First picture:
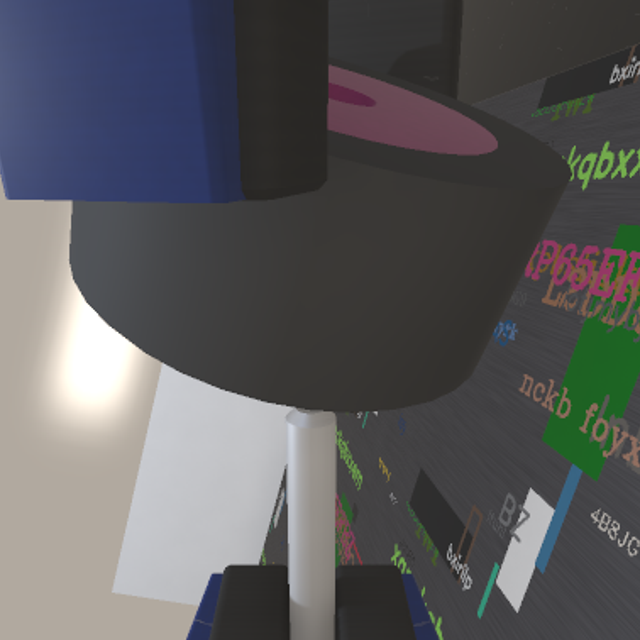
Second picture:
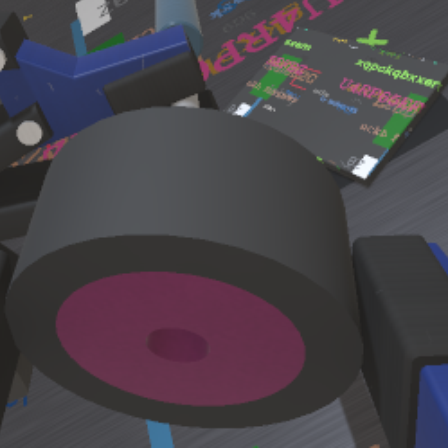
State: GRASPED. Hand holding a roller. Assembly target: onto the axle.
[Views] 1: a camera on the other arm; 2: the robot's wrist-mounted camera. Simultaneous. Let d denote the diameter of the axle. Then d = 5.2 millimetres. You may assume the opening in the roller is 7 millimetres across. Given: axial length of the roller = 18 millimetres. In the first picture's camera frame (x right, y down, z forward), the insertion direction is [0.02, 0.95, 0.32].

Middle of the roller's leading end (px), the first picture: [283, 285]
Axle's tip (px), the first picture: [310, 407]
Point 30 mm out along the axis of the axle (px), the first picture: [308, 88]
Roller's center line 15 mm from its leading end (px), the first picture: [325, 127]
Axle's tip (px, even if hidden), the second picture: [192, 177]
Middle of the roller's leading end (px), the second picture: [190, 211]
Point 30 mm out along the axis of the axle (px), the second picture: [206, 322]
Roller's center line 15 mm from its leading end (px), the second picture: [180, 320]
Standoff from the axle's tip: 12.7 mm
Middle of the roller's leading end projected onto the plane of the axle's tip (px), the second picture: [186, 163]
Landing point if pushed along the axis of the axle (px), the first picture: [285, 407]

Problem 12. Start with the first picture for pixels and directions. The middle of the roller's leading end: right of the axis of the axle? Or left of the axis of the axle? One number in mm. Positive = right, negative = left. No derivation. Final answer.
-2.5

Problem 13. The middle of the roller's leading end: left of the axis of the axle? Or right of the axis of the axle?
Left

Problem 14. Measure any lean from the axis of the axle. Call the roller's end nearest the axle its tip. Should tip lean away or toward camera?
toward
